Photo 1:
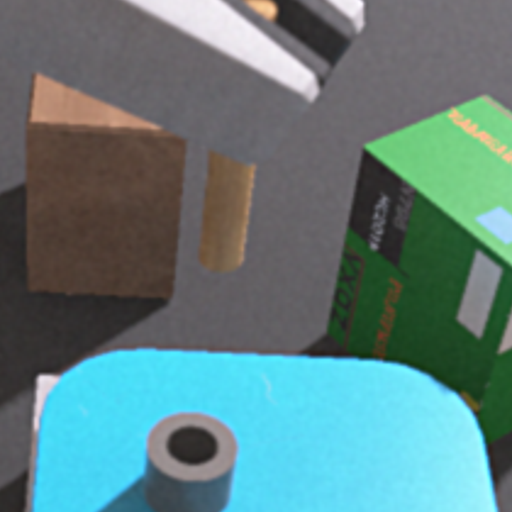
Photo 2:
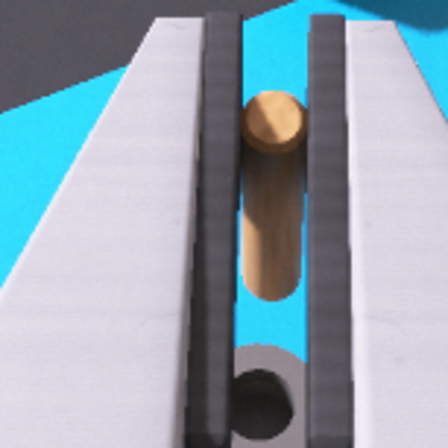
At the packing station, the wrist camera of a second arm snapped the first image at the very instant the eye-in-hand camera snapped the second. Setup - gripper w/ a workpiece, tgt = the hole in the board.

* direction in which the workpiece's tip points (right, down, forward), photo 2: [-0.01, 0.52, 0.86]
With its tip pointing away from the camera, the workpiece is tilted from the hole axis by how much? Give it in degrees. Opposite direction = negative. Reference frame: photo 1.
0
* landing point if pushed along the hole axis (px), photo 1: (197, 453)
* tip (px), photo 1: (219, 261)
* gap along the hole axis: 28 mm
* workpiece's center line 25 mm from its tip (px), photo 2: (273, 135)
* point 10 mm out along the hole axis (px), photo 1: (199, 382)
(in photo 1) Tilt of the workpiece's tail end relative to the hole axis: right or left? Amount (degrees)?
0 degrees
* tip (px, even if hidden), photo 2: (271, 275)
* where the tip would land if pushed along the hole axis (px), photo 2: (270, 393)
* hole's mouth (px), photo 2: (258, 404)
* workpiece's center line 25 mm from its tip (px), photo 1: (246, 30)
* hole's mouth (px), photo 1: (192, 445)
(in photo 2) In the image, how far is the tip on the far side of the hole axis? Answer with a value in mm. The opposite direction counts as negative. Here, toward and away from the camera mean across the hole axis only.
1
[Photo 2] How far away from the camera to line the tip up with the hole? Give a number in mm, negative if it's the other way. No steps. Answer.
-1
